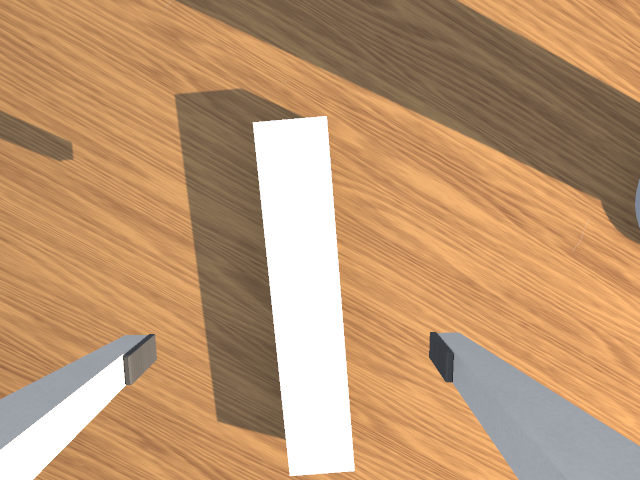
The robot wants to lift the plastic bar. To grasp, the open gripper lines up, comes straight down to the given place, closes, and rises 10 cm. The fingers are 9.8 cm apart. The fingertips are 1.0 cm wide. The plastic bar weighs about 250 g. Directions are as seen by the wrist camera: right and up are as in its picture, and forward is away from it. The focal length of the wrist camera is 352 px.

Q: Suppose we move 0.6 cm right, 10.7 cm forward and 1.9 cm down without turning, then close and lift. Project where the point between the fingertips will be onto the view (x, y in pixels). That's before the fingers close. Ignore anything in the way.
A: (314, 325)

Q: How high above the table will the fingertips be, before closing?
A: 0.9 cm

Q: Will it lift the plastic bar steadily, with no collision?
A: Yes.

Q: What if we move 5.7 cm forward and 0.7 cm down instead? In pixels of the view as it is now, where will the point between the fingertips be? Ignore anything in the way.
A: (301, 326)

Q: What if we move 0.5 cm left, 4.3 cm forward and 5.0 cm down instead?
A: (289, 422)
